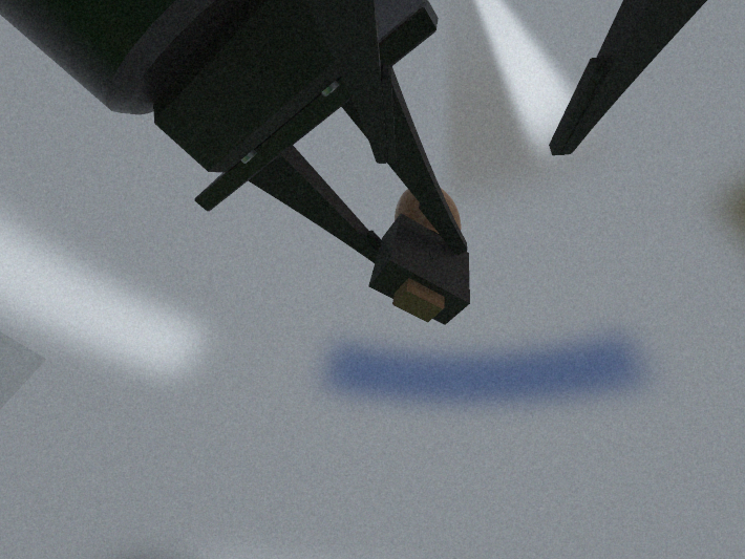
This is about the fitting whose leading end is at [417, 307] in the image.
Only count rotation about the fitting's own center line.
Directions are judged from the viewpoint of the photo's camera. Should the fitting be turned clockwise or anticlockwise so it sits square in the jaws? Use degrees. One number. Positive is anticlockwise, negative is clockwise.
-22
